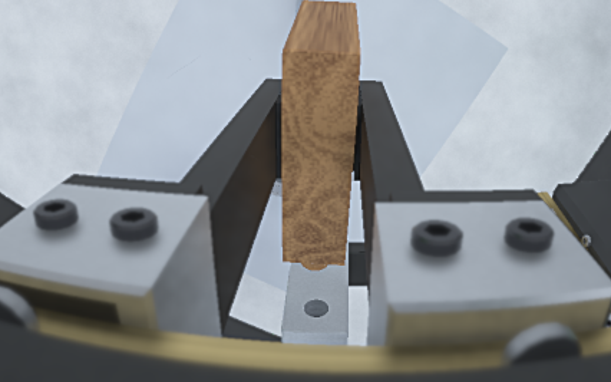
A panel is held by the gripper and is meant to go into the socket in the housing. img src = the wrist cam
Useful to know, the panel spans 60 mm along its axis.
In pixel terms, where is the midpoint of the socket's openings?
(318, 279)

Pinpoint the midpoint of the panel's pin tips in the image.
(317, 232)

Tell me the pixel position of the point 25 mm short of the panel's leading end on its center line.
(320, 155)

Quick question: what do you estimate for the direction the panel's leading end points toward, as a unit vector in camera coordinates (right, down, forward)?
[-0.04, 0.92, 0.38]

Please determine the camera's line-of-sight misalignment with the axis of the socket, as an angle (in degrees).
47

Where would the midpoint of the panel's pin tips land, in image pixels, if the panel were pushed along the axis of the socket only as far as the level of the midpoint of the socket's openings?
(317, 295)

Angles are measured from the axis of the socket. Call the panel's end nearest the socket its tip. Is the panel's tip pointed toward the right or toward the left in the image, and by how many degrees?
Toward the left, 2°

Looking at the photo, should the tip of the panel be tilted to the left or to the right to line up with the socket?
To the right.

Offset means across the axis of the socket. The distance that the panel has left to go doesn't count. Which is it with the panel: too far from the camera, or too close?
Too close to the camera, 7.4 mm.

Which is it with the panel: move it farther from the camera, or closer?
Move it farther from the camera, 7.4 mm.
